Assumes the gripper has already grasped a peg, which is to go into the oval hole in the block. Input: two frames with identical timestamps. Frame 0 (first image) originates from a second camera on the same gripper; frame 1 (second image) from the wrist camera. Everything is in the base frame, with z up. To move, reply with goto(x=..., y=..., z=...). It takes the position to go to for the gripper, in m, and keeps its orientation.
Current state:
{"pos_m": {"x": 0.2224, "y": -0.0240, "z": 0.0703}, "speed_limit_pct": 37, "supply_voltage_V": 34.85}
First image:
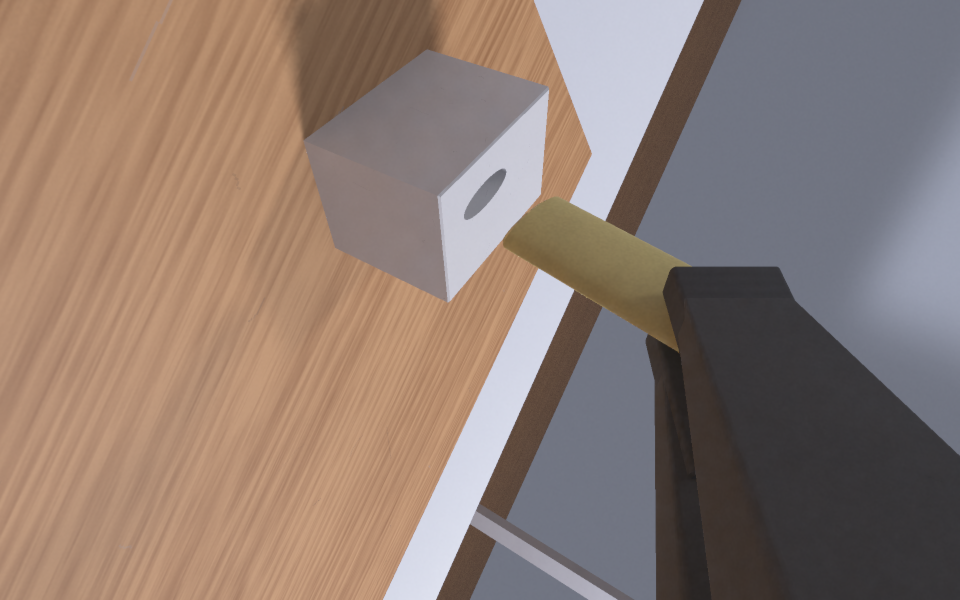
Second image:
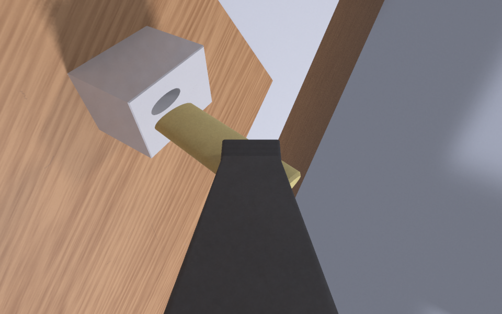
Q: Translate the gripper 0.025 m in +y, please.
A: goto(x=0.2224, y=0.0010, z=0.0703)
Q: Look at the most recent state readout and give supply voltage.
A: 34.85 V
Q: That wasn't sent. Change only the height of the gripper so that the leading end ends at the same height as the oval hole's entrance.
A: goto(x=0.2224, y=-0.0240, z=0.0492)
